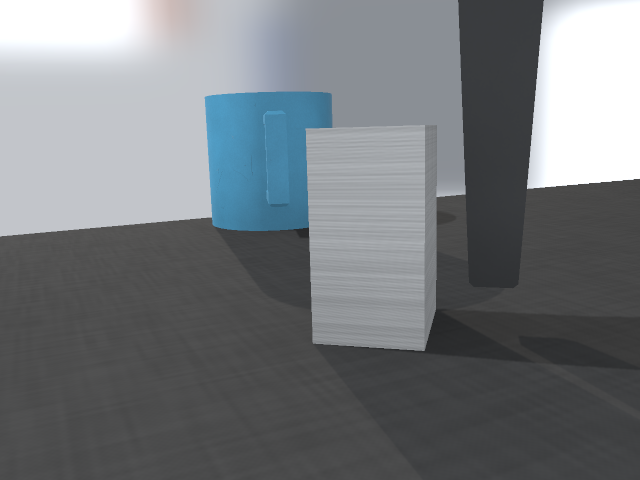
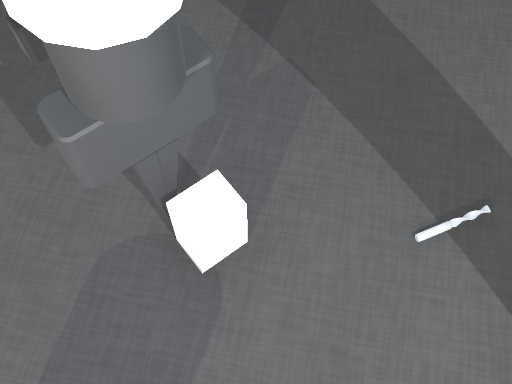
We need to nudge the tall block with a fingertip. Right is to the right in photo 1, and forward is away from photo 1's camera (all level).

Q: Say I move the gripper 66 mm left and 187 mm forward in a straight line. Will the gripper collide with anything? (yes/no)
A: yes
